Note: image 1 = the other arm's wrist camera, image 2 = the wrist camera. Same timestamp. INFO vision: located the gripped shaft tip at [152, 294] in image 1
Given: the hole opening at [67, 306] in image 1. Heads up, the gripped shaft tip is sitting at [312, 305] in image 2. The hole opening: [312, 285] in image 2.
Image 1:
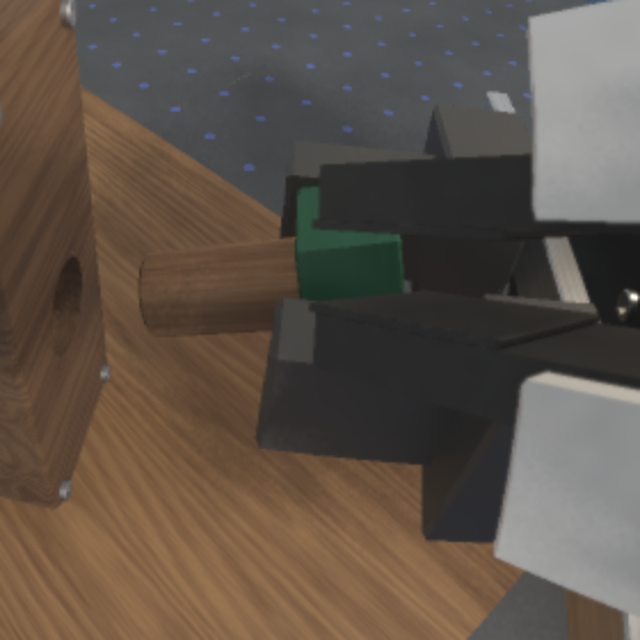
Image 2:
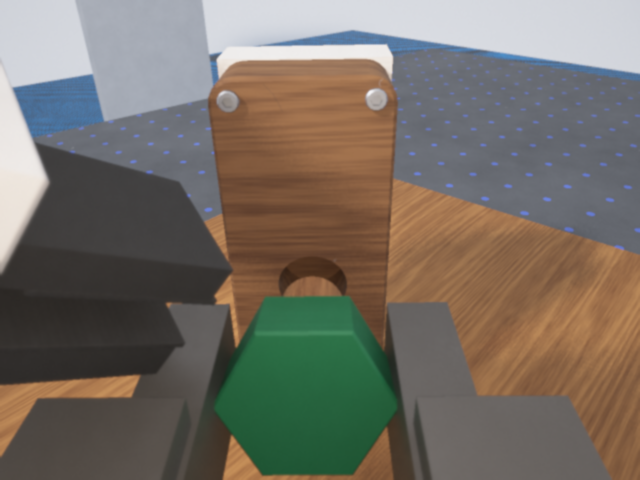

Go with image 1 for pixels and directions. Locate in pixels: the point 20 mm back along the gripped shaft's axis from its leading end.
[255, 286]
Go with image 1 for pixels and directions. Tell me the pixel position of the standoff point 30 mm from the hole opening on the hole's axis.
[215, 327]
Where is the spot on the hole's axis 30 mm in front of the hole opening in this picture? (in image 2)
[309, 355]
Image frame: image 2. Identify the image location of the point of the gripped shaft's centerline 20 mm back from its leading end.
[310, 339]
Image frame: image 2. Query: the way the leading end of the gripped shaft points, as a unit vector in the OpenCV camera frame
[0.01, -0.27, 0.96]
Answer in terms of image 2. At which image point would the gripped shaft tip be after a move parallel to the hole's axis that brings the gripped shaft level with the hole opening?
[314, 267]
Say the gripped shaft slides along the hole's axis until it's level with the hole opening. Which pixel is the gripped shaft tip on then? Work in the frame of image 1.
[64, 282]
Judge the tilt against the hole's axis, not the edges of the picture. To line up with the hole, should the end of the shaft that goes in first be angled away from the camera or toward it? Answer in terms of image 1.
toward
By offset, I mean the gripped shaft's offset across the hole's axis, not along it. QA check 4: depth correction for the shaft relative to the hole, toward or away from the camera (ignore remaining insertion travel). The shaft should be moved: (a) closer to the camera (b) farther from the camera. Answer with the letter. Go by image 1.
b
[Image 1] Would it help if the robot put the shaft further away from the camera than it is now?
Yes
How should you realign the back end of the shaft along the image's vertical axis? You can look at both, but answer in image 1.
Tilt it down
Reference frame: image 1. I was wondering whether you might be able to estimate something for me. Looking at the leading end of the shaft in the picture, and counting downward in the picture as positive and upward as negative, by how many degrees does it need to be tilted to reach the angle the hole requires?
-11°
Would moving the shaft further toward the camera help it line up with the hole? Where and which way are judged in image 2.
No
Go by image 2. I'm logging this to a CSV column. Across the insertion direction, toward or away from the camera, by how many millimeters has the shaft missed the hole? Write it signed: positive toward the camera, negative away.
6
